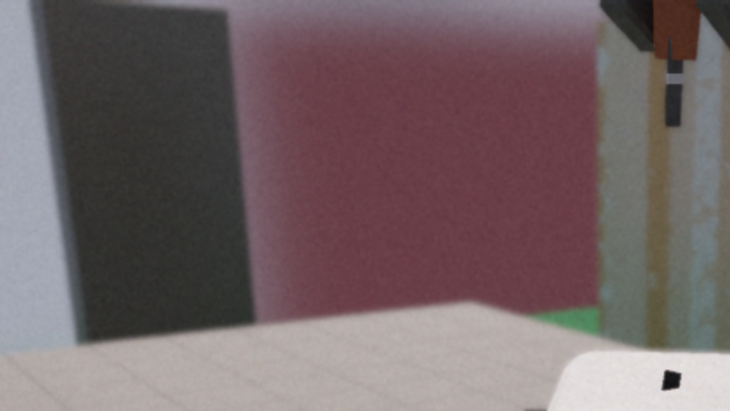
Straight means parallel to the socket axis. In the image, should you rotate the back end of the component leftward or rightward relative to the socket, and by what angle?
Leftward, 2°

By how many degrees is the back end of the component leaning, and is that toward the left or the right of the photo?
2°, toward the right.

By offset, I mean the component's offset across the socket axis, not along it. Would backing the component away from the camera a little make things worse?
Yes

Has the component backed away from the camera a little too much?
Yes
